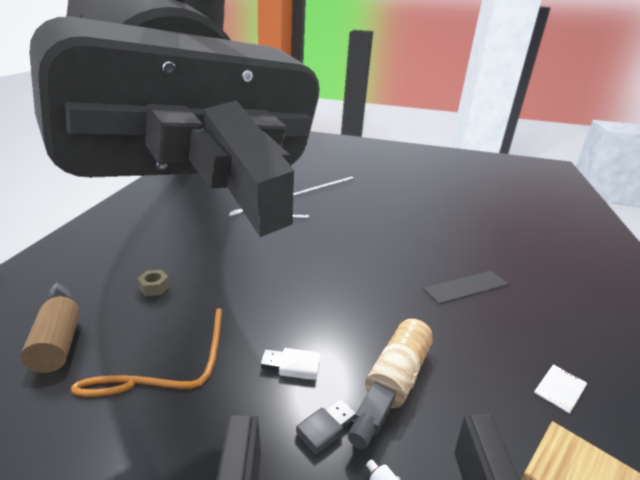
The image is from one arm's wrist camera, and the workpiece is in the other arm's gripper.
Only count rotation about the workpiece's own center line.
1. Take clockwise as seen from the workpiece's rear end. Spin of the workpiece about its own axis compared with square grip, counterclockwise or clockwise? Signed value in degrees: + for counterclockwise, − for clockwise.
-18
